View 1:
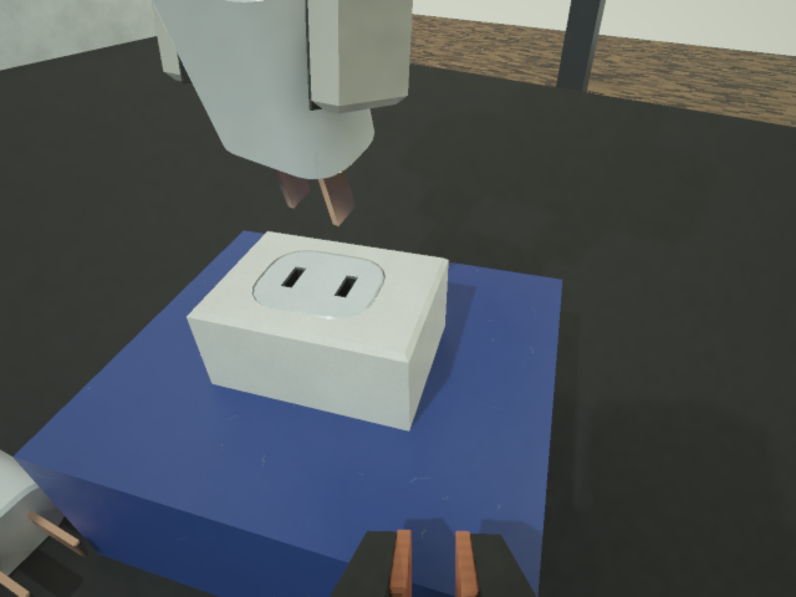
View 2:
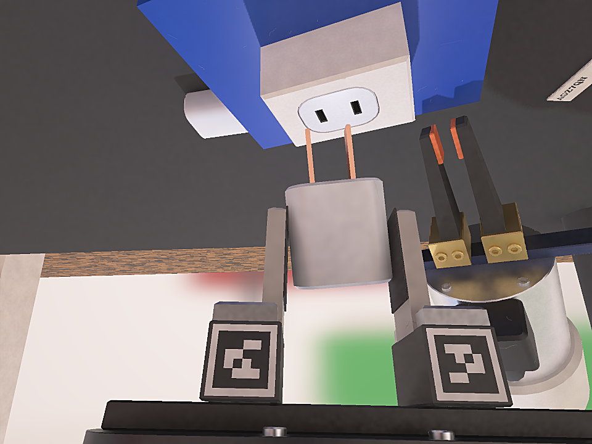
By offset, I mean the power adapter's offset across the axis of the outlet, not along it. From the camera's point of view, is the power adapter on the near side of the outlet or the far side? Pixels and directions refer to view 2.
The near side.
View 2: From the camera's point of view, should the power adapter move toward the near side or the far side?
Toward the far side.
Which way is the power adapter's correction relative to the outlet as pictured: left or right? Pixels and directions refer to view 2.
Right
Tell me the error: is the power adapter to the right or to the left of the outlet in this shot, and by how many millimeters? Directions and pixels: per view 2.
To the left, 4 millimeters
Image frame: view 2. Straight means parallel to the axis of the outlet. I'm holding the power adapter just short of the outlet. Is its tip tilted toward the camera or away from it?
Toward the camera.
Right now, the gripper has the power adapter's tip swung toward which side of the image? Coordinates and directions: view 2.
Left
